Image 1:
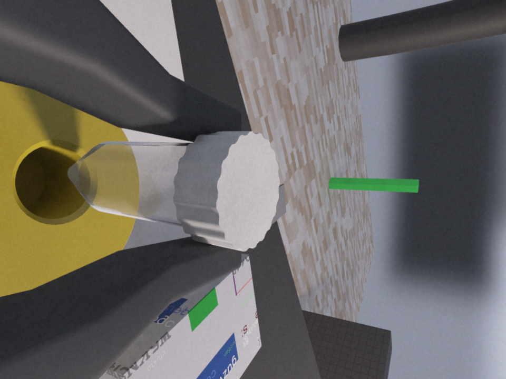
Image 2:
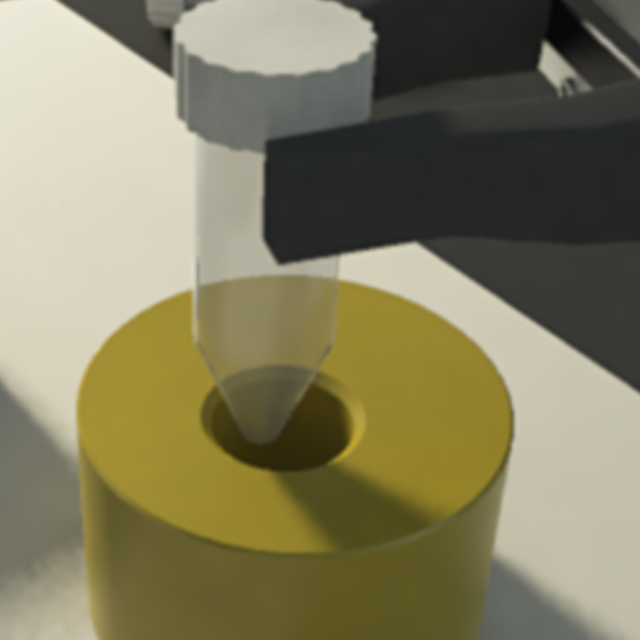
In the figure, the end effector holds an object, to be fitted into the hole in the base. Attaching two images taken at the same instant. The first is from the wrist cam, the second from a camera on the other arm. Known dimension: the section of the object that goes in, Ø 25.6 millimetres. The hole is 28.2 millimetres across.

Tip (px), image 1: (75, 173)
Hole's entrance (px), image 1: (59, 182)
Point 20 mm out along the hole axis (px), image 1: (92, 184)
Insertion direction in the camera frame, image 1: [-0.87, -0.04, 0.49]
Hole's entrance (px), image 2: (282, 416)
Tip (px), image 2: (260, 433)
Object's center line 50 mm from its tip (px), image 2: (268, 204)
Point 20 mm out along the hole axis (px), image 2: (286, 334)
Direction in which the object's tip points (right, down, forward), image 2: [-0.02, 0.80, 0.60]
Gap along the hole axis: 0.3 mm
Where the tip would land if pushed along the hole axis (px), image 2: (260, 434)
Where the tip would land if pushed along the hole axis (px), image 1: (75, 173)
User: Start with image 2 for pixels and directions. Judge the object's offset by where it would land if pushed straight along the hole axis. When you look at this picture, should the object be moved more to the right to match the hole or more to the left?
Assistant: right
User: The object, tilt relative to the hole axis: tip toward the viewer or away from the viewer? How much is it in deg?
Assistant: Toward, 3 degrees
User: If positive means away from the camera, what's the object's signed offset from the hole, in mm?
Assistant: -5.7 mm
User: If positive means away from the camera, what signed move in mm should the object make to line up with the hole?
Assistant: +5.7 mm
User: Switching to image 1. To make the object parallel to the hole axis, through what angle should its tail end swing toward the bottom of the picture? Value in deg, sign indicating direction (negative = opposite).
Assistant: -3
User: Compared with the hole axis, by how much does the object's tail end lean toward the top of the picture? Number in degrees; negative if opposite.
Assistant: -3
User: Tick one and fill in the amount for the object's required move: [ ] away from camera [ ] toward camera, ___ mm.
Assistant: Toward camera, 6.0 mm
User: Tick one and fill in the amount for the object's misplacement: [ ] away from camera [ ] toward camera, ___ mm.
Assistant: Away from camera, 6.0 mm
